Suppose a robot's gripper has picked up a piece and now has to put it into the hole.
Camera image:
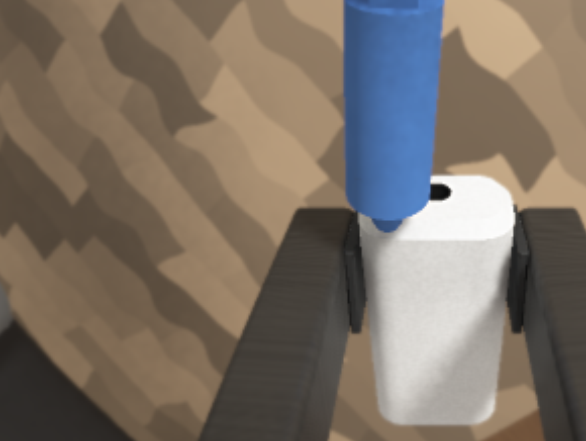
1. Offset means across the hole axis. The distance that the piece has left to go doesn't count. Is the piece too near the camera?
Yes
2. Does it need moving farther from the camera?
Yes.
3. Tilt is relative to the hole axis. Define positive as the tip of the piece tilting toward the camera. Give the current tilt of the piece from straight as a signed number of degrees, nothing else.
-2
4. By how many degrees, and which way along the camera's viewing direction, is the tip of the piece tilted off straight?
2° away from the camera
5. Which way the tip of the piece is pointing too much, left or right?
It points too much to the left.
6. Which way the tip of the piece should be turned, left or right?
It should be turned to the right.
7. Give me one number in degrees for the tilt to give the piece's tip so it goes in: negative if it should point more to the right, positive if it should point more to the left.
-4°
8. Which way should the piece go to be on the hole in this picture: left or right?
right
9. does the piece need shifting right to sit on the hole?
yes
